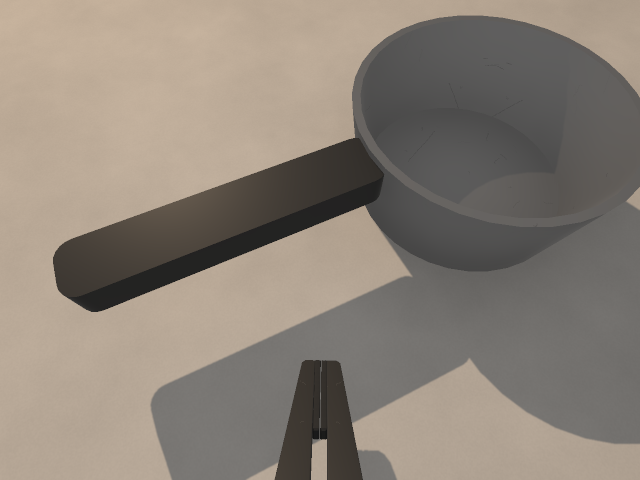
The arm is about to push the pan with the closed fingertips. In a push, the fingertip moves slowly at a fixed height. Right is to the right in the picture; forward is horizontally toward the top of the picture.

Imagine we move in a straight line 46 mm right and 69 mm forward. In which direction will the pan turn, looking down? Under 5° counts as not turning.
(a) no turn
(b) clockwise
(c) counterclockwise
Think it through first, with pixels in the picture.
The push goes from [321, 364] to [428, 199].
In the picture, it goes mostly up.
The center of mass is at [454, 160].
The push's line passes through the center of mass.
Pushing up, through the center of mass, slides it with almost no turn.
Answer: a
